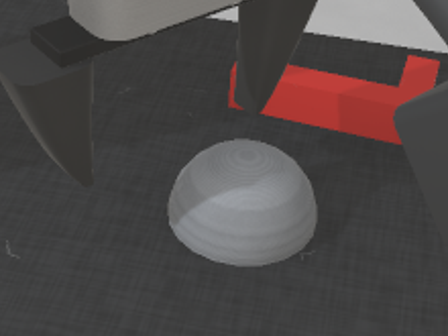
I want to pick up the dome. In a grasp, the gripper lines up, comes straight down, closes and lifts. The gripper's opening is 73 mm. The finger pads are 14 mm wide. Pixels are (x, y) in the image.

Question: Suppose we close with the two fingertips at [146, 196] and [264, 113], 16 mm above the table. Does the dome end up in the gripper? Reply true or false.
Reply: false
